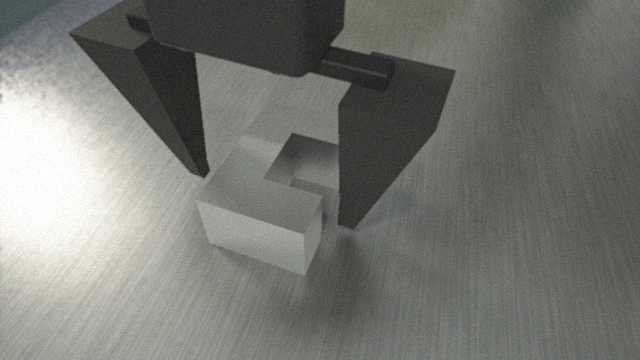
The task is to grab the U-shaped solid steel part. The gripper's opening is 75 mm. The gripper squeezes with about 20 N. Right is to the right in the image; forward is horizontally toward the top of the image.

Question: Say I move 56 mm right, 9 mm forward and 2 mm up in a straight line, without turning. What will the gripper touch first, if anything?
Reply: The U-shaped solid steel part
